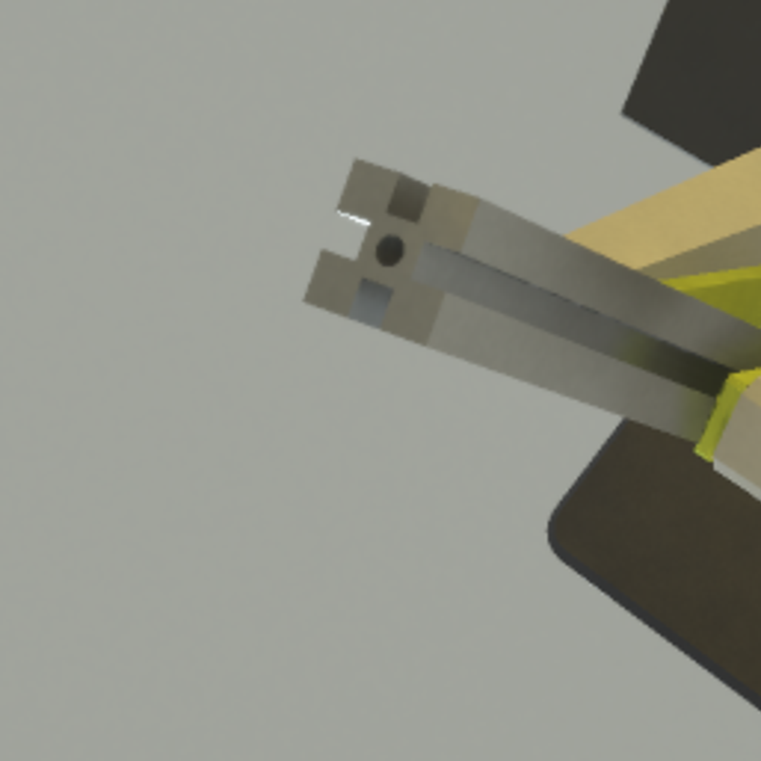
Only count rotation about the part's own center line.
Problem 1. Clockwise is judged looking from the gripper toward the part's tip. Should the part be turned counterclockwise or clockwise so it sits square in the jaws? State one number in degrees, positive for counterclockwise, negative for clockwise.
13

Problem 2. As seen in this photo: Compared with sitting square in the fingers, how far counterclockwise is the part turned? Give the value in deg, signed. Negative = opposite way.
13

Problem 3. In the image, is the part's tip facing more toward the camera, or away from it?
toward

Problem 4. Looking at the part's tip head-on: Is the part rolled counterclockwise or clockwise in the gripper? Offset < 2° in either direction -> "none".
counterclockwise
